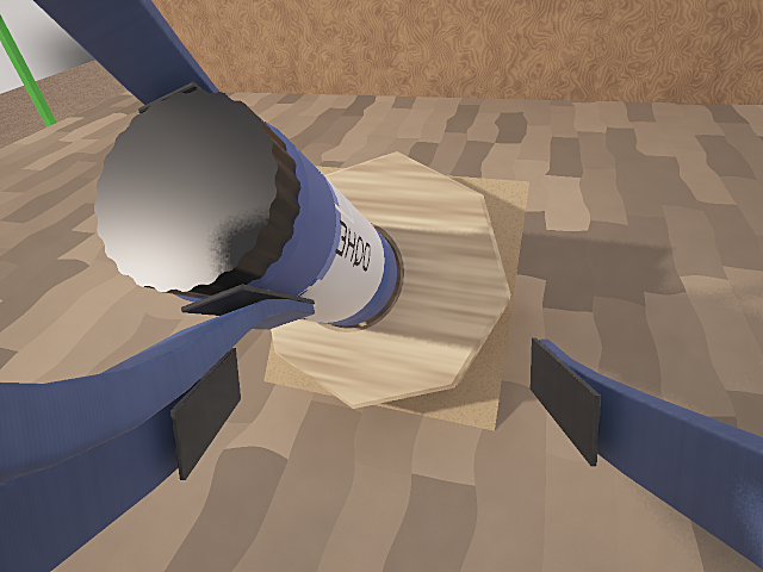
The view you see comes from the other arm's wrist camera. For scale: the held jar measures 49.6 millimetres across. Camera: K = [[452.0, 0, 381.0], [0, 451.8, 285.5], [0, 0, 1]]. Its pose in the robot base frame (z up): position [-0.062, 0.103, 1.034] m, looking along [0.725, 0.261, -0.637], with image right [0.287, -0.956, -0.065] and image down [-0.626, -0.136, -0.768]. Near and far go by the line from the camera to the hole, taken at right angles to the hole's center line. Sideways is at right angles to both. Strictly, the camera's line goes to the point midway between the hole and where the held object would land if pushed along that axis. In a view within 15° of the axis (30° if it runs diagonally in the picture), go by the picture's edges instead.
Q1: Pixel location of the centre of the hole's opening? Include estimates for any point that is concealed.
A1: (347, 274)
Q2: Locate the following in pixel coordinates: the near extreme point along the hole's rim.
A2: (393, 297)
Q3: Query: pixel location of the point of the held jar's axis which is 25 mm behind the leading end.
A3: (328, 264)
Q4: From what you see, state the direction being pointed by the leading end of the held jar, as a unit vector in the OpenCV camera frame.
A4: [0.24, 0.14, 0.96]
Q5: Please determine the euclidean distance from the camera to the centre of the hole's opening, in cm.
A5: 21.6 cm
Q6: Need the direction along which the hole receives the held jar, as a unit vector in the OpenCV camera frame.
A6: [0.24, 0.13, 0.96]
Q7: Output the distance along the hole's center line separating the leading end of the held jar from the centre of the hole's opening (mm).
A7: 0 mm
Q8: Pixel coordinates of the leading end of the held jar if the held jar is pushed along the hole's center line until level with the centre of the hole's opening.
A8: (347, 274)
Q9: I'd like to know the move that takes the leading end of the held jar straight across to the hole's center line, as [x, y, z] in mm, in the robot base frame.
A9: [-0.2, -0.4, -0.2]
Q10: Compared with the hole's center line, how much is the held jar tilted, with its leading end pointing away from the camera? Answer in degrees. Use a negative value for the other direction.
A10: 0
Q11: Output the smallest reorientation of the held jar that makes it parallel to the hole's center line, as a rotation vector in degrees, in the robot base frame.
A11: [0, 0, 0]
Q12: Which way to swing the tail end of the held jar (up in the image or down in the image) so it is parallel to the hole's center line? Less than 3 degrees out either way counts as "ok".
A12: ok
